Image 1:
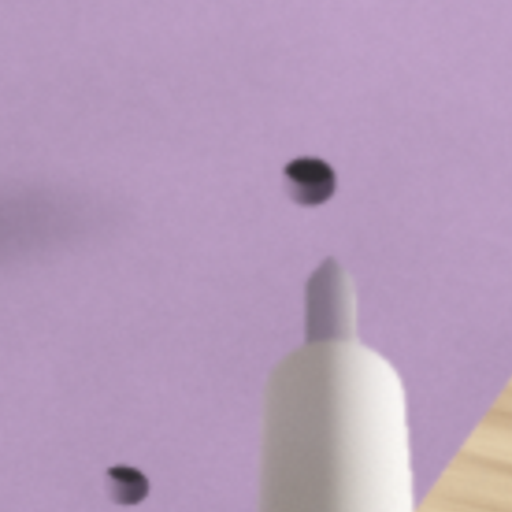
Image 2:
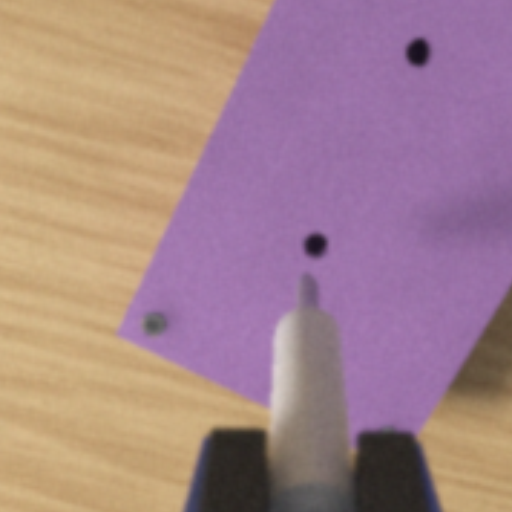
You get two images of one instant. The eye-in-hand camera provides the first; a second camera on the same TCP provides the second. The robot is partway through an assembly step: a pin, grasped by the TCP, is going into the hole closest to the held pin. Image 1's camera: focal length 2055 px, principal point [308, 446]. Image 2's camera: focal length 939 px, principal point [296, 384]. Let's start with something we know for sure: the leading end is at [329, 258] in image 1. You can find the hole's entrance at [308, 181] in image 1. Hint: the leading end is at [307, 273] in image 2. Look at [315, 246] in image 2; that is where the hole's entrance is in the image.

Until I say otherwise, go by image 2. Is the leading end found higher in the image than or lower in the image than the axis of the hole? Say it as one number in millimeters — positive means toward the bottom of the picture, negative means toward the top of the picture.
1.4
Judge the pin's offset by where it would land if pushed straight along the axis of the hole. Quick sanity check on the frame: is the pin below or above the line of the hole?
Below
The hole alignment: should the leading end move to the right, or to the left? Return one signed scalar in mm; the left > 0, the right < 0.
-2.0
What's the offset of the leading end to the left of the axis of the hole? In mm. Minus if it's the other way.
2.0
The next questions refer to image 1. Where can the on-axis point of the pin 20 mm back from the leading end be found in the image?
[331, 377]
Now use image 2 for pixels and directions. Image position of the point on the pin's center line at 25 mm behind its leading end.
[308, 340]
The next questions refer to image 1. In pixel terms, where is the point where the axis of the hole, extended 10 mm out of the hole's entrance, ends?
[305, 245]
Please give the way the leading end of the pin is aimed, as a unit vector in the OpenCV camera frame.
[0.00, -0.49, 0.87]
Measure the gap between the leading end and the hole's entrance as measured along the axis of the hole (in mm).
14.1
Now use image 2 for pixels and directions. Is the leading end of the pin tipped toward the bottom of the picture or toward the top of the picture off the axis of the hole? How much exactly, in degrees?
8 degrees up
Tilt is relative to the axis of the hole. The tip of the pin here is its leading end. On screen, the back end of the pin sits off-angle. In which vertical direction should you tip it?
Up
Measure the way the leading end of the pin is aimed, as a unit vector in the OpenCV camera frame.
[0.00, -0.49, 0.87]
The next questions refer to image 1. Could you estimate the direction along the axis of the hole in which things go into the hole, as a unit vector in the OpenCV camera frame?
[0.02, -0.61, 0.79]
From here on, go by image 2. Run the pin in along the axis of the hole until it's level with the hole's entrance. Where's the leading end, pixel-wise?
[304, 253]
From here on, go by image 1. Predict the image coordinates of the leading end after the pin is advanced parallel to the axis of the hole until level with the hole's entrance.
[332, 167]
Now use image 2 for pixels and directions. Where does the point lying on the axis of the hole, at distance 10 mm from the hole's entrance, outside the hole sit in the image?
[318, 259]
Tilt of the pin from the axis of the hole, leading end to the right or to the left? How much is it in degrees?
1 degree right
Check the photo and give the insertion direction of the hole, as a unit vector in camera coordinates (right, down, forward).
[-0.02, -0.36, 0.93]
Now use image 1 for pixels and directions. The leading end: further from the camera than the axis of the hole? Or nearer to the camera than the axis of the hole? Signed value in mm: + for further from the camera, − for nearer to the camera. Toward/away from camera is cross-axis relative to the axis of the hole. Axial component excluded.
-1.4
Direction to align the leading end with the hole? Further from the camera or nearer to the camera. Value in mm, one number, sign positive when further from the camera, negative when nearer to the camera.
1.4
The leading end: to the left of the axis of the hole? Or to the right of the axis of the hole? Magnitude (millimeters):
2.0 mm right
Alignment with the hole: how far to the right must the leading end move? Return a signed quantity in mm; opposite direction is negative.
-2.0
